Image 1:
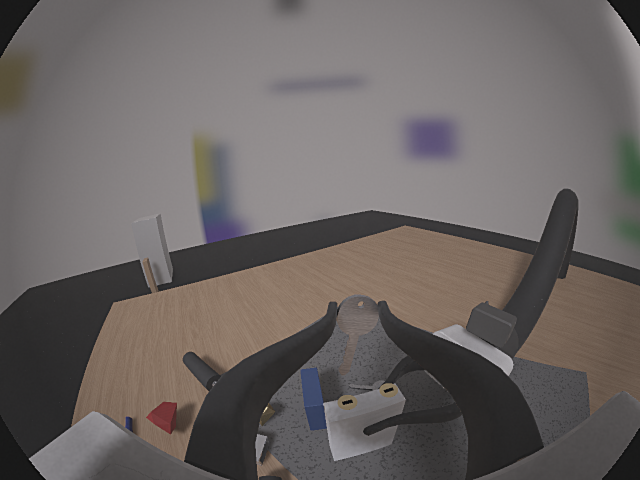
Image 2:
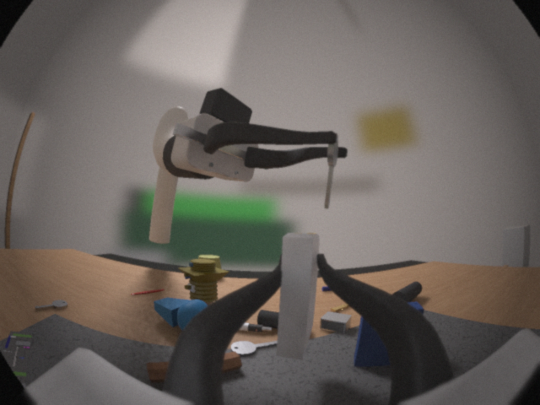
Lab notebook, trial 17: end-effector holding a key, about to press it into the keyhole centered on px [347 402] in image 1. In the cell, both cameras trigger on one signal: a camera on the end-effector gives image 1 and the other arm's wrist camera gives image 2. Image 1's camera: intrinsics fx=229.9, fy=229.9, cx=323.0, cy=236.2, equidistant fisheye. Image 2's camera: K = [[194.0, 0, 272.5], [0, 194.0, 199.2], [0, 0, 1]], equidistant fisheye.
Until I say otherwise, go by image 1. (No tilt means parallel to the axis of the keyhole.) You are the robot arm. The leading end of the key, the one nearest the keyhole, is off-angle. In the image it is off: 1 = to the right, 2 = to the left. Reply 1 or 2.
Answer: 2

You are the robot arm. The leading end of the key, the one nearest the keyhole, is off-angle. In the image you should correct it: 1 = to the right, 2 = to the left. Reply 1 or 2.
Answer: 1

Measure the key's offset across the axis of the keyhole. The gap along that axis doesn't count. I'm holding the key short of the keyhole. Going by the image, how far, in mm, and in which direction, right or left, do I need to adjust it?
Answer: 2.6 mm, right

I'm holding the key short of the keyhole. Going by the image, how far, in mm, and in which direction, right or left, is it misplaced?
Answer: 2.6 mm, left

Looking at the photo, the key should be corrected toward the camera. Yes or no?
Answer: Yes

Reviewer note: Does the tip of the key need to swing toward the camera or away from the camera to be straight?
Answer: The tip needs to swing 13° away from the camera.

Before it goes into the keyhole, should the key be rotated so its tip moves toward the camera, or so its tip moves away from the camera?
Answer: It should be rotated so its tip moves away from the camera.
